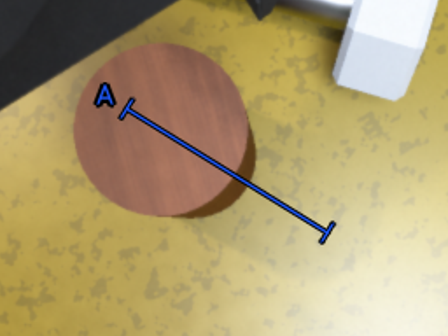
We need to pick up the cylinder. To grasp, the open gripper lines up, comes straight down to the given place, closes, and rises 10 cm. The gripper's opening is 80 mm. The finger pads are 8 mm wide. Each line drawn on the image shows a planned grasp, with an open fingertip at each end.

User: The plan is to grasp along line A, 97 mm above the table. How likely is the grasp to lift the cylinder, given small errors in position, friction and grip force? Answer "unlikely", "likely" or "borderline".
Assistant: unlikely
